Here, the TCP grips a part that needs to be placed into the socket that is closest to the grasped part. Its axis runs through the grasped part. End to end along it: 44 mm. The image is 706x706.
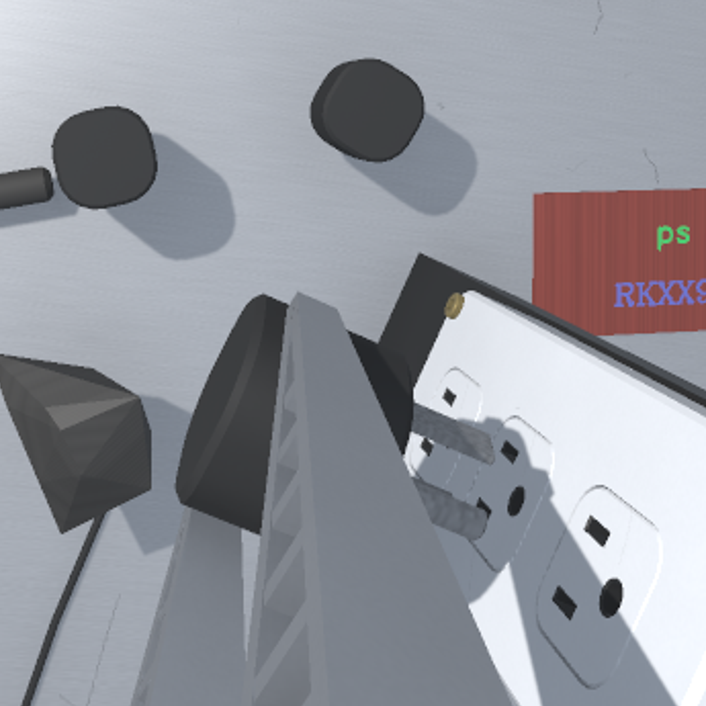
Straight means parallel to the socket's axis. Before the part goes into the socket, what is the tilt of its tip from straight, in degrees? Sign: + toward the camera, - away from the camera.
+3°

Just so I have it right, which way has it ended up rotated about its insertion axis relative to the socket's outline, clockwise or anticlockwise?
Clockwise

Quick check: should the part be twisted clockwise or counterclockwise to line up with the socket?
counterclockwise

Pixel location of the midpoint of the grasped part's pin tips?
[476, 501]

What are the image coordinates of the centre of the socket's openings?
[594, 580]

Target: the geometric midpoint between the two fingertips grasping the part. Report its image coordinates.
[262, 395]

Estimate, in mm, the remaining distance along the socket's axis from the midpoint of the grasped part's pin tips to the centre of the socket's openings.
22.8 mm

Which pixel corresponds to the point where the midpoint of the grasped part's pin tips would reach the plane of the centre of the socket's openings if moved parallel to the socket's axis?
[602, 553]

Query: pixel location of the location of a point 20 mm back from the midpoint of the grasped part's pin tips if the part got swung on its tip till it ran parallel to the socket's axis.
[361, 453]
